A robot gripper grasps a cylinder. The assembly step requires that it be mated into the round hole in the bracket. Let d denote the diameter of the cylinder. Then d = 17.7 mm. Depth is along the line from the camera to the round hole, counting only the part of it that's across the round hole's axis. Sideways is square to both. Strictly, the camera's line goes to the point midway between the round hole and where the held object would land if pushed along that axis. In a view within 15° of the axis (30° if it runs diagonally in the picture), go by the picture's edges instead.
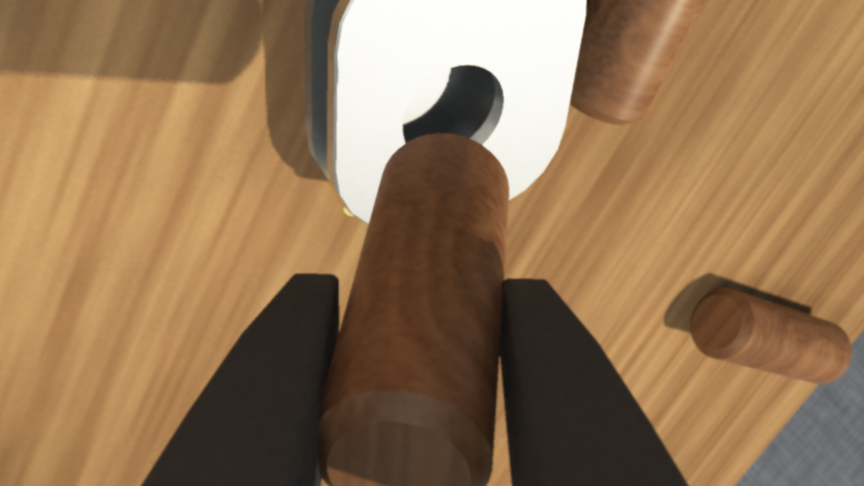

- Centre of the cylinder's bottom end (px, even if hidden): (445, 182)
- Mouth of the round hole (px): (454, 115)
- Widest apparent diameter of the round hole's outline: 114 px
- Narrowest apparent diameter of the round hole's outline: 85 px
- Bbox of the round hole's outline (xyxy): [402, 64, 504, 163]
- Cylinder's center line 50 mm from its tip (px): (401, 452)
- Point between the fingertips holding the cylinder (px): (419, 302)
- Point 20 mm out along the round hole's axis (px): (512, 182)
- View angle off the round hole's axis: 41°
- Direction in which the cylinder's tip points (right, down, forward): [0.12, -0.57, 0.82]
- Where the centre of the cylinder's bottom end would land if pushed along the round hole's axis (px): (381, 100)
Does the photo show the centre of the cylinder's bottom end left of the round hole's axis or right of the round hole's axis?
Left
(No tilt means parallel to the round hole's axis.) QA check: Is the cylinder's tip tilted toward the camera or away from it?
The tip is tilted 22° away from the camera.
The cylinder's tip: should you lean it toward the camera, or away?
toward
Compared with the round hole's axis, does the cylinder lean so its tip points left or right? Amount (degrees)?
Right, 22°
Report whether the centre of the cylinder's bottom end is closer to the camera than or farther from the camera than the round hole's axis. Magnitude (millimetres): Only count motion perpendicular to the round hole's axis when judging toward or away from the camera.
Closer, 12 mm
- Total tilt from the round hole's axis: 31°
